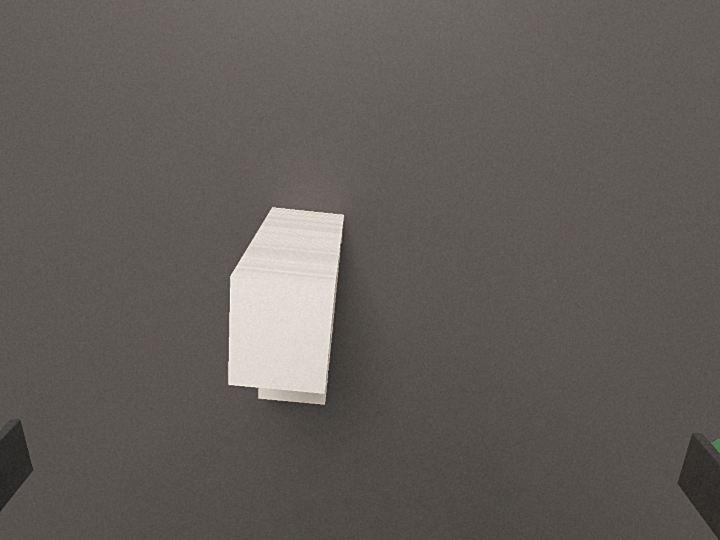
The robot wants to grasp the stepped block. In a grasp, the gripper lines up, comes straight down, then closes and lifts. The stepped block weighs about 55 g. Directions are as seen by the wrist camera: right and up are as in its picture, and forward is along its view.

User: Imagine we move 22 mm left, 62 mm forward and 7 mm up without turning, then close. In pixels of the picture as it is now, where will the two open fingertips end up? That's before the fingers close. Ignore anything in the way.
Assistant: [87, 348] and [474, 356]

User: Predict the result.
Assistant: It's held firmly, and lifts cleanly.

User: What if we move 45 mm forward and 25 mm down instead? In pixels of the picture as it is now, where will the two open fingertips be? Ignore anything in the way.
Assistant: [139, 483] and [574, 492]
